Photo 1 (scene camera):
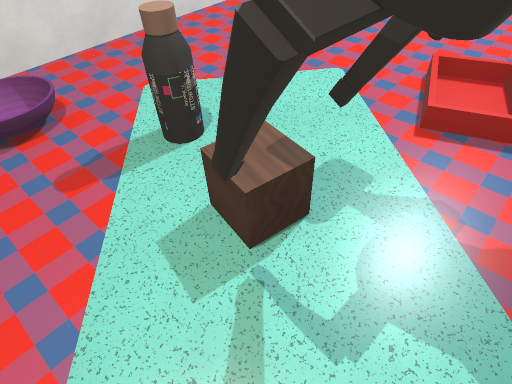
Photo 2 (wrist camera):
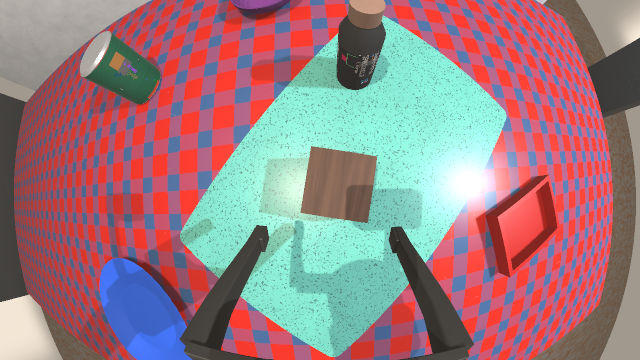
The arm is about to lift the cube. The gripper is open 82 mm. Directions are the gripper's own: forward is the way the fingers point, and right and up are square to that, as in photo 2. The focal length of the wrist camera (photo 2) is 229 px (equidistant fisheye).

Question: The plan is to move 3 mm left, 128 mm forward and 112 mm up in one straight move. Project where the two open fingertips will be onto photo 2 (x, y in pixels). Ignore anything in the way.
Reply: [287, 62] and [366, 62]

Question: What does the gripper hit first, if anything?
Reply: The bottle

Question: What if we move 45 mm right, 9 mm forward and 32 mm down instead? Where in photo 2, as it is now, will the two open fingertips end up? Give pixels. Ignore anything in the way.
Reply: [334, 258] and [432, 253]

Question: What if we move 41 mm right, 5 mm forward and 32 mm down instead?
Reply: [329, 261] and [429, 257]
